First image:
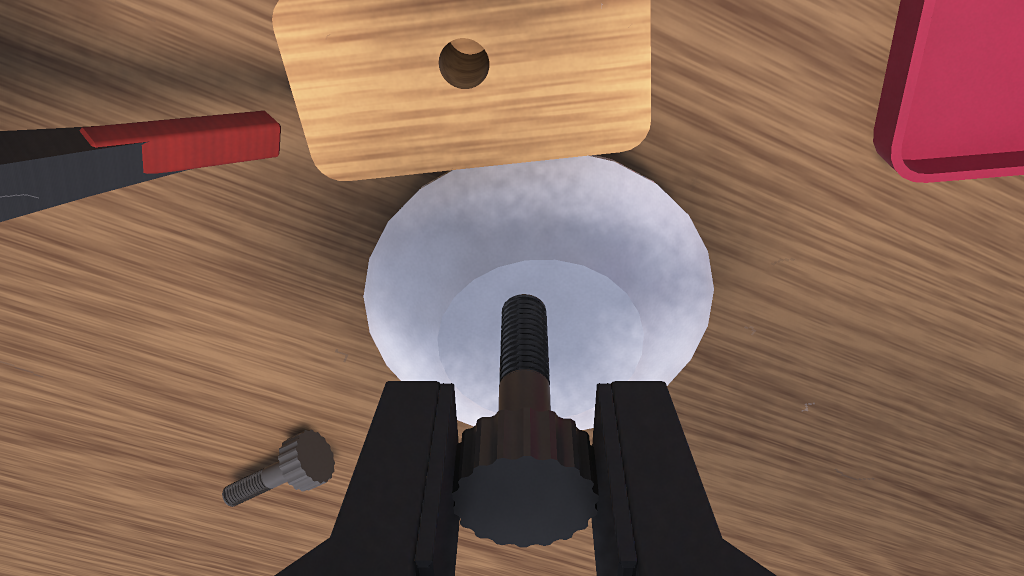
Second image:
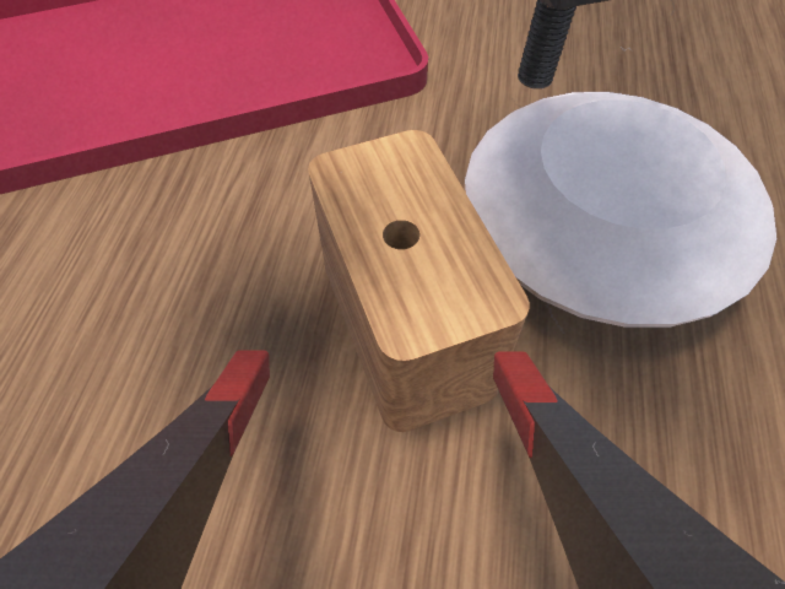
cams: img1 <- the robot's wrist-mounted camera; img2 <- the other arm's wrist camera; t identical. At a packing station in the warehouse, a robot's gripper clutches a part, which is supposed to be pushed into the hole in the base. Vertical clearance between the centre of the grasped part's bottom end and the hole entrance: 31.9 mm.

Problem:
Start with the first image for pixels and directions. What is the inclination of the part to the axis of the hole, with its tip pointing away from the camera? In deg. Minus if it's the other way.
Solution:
-3
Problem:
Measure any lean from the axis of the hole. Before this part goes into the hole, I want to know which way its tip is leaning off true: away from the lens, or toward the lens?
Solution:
Toward the lens
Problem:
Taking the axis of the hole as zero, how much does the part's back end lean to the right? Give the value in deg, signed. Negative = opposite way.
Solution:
-1
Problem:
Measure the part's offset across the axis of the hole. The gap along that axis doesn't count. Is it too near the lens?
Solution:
No
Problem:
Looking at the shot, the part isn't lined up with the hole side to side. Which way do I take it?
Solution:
Left
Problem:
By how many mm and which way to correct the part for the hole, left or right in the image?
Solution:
13 mm left
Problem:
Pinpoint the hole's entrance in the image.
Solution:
(464, 64)
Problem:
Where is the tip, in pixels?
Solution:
(524, 310)
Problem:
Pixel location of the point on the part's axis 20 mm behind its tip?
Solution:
(524, 394)
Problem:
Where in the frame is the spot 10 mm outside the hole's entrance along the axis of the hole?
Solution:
(460, 81)
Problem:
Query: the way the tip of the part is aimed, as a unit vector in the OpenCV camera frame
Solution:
[0.01, -0.60, 0.80]
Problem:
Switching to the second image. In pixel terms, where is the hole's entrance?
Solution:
(401, 234)
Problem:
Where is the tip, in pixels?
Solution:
(534, 78)
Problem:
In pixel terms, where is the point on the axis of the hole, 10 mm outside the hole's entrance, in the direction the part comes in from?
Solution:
(401, 208)
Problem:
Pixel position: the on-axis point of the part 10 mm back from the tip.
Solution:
(546, 37)
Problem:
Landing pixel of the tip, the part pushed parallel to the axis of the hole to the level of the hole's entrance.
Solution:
(510, 179)
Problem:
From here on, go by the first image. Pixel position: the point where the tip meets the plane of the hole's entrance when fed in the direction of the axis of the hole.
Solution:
(521, 221)
